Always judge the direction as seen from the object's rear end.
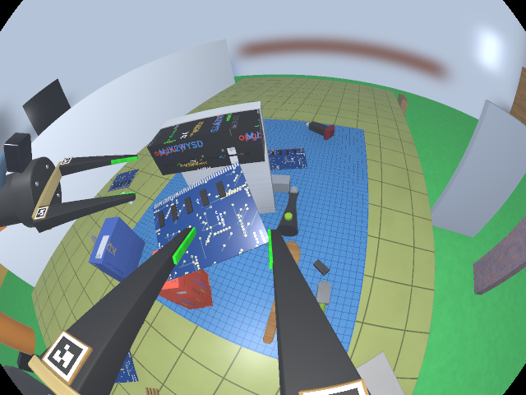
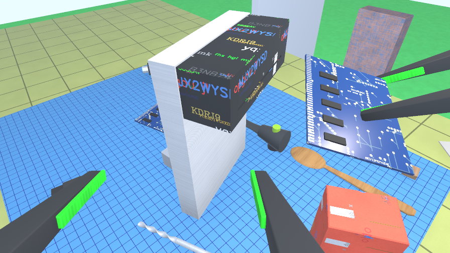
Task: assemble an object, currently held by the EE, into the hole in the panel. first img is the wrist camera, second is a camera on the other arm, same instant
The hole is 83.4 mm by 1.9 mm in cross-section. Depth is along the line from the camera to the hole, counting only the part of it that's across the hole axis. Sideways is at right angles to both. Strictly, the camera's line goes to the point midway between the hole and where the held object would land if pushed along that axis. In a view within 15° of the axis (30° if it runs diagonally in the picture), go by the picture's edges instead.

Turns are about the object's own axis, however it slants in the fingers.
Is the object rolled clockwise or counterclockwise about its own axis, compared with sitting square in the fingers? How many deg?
13° counterclockwise
